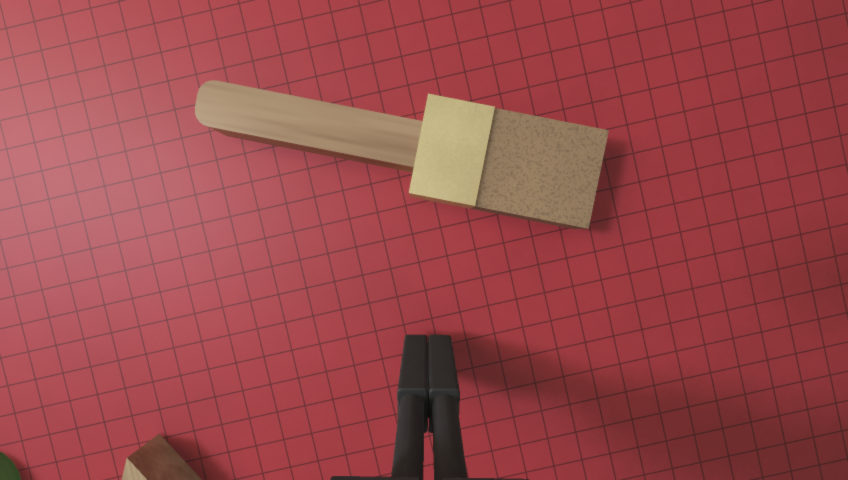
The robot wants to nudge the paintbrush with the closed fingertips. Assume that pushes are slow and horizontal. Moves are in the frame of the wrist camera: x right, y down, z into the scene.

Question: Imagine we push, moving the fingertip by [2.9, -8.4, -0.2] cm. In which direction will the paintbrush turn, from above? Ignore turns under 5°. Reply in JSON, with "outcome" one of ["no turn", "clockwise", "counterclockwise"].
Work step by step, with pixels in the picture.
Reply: The push goes from [427, 351] to [499, 145].
In the picture, it goes mostly up.
The center of mass is at [427, 149].
The push's line passes right of the center of mass.
Pushing up, right of the center of mass, turns it counterclockwise.
Answer: {"outcome": "counterclockwise"}

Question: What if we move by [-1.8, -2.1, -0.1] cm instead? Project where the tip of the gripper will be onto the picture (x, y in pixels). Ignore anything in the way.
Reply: [382, 302]
